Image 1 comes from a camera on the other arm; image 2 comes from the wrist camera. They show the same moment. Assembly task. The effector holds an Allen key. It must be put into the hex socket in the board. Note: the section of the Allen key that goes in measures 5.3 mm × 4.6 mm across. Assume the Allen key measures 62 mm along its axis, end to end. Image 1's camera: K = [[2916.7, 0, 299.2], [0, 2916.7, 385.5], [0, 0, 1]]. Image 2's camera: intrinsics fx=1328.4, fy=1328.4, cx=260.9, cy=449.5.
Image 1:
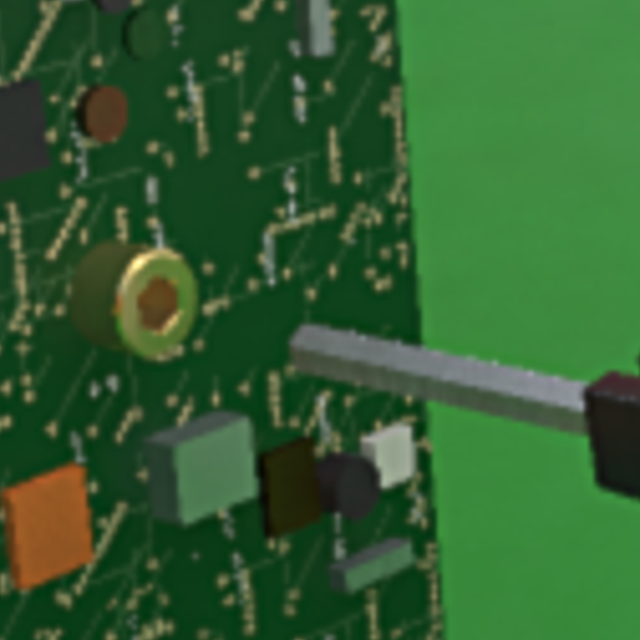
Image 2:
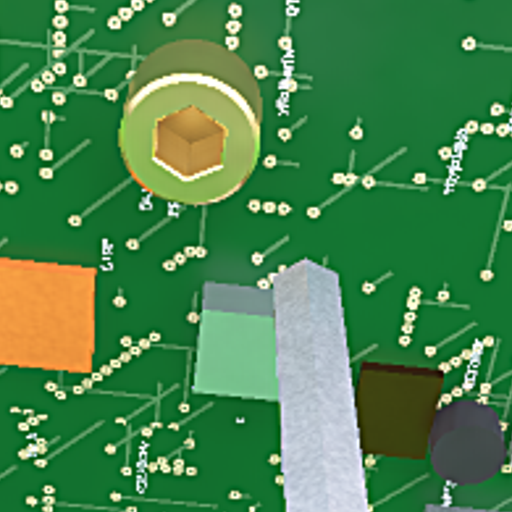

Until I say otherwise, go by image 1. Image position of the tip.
(304, 347)
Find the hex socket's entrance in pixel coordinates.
(159, 304)
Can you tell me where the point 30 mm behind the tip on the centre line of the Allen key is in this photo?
(540, 399)
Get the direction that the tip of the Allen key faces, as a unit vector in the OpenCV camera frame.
[-0.72, -0.17, 0.67]
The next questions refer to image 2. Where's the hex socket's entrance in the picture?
(189, 144)
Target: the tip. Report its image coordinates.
(305, 288)
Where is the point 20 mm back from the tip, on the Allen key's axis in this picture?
(321, 461)
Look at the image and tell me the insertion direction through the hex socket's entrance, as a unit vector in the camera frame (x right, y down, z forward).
[0.01, -0.61, 0.79]
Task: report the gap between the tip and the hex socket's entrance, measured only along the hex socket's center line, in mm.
10.3 mm
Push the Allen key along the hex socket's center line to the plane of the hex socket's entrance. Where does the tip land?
(303, 221)
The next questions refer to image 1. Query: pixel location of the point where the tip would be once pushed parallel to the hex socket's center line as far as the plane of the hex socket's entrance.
(234, 331)
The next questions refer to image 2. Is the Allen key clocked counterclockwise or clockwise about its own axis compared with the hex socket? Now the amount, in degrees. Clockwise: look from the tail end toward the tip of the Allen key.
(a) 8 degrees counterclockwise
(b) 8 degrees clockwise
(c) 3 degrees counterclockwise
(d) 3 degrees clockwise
a
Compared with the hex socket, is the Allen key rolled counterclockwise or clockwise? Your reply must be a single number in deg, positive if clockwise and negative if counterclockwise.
-8
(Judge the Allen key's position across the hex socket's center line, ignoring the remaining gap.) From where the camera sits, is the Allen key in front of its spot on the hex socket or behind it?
behind
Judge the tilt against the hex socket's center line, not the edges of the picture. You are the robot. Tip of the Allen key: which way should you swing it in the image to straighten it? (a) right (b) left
a
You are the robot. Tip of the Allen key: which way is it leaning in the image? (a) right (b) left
b
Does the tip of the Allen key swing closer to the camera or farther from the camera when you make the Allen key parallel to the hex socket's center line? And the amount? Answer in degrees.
farther, 1 degree
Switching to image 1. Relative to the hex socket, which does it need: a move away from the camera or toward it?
toward
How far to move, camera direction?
10.9 mm toward the camera.
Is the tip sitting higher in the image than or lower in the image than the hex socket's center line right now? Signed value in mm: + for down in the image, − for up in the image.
0.9
